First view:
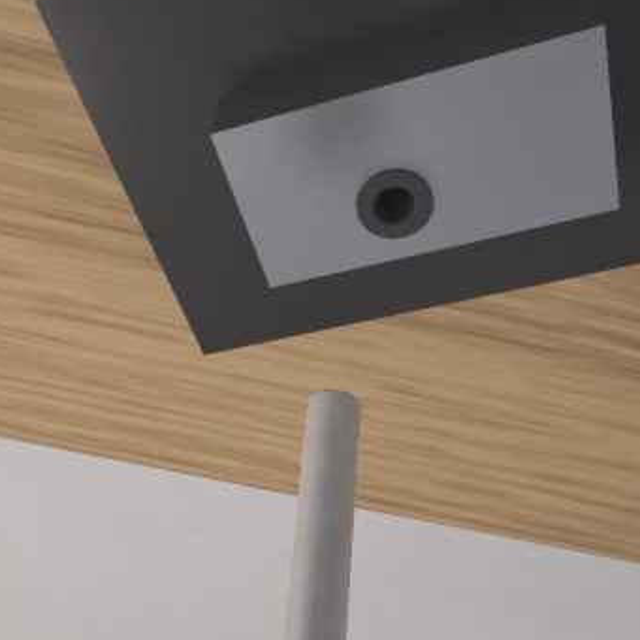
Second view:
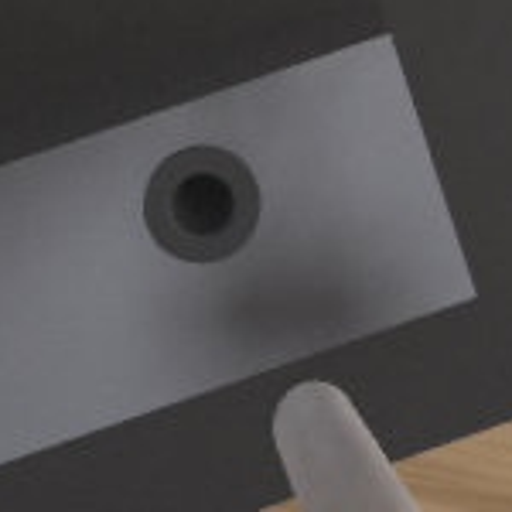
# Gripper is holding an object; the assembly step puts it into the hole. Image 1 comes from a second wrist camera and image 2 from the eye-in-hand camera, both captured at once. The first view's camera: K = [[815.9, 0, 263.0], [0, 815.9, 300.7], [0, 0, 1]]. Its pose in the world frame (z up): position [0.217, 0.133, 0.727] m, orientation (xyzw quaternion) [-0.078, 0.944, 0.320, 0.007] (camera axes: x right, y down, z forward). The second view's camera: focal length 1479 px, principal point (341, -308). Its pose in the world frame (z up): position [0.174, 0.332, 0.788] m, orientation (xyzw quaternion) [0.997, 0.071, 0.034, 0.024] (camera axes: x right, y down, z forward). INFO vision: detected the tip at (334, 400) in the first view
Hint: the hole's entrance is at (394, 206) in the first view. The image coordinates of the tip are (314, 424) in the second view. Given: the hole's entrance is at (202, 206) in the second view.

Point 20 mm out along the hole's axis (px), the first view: (400, 250)
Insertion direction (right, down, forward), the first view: [0.06, -0.60, 0.80]
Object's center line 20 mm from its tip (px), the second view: (334, 465)
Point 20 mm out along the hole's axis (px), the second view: (198, 258)
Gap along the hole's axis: 69.5 mm
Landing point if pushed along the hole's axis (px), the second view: (295, 196)
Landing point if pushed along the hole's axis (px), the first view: (333, 208)
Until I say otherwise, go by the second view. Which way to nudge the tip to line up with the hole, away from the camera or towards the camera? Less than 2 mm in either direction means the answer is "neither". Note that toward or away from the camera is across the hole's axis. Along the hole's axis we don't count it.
neither
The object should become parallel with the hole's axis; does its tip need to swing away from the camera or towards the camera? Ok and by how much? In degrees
18° towards
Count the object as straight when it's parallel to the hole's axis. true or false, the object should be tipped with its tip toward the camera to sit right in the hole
true
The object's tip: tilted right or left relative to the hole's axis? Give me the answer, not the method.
Left
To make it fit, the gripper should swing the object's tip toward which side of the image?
Right
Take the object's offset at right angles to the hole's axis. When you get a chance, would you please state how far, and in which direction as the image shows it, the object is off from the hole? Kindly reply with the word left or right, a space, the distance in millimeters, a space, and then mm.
right 15.4 mm
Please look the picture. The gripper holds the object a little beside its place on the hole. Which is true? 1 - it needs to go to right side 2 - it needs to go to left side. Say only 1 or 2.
2
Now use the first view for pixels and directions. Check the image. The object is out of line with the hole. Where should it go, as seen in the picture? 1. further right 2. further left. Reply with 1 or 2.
1
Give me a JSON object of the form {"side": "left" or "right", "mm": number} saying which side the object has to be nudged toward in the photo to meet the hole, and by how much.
{"side": "right", "mm": 15.5}
